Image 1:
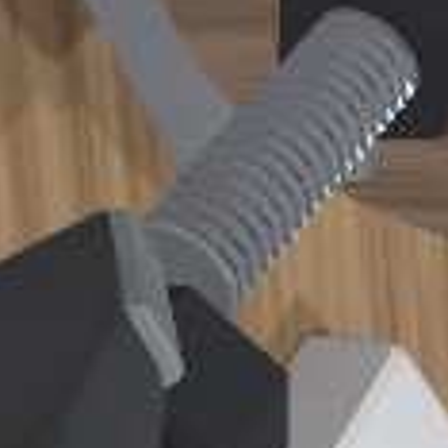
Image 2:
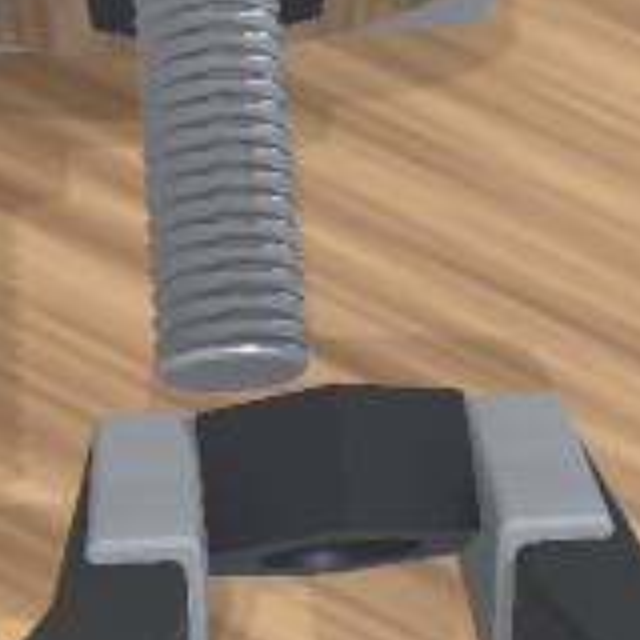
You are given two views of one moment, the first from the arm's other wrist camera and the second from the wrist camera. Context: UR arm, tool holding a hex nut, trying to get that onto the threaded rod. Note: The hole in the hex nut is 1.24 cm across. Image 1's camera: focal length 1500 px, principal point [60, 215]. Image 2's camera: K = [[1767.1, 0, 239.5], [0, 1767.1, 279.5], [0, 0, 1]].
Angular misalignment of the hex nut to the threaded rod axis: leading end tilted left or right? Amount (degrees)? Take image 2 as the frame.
Left, 1°
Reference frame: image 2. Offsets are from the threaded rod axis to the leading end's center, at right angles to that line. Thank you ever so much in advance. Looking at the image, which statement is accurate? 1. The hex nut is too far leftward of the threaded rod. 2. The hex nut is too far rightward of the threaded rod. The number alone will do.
2
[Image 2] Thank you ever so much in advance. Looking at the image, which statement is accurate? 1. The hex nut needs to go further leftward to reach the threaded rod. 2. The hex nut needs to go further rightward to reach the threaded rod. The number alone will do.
1
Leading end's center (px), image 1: [196, 360]
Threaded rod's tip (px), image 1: [180, 273]
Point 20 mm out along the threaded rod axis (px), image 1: [42, 434]
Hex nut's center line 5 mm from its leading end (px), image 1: [165, 401]
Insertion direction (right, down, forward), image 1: [0.60, -0.64, 0.48]
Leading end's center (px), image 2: [325, 417]
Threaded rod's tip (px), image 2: [232, 375]
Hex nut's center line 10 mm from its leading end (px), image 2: [340, 551]
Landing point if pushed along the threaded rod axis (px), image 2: [321, 366]
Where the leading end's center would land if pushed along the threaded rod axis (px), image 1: [221, 330]
